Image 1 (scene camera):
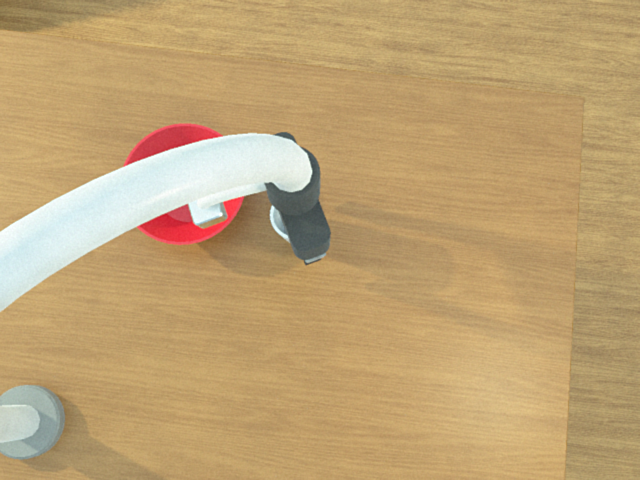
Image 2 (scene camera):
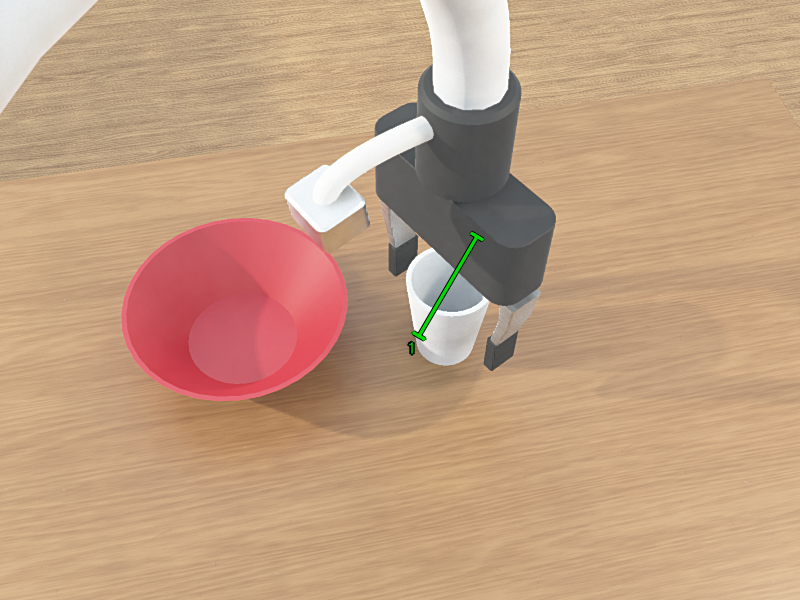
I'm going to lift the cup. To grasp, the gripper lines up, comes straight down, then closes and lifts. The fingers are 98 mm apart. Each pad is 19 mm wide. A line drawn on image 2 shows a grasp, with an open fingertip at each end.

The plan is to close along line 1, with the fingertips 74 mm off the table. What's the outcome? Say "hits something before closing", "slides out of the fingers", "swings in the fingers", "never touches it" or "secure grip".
secure grip

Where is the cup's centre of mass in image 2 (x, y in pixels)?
(447, 313)
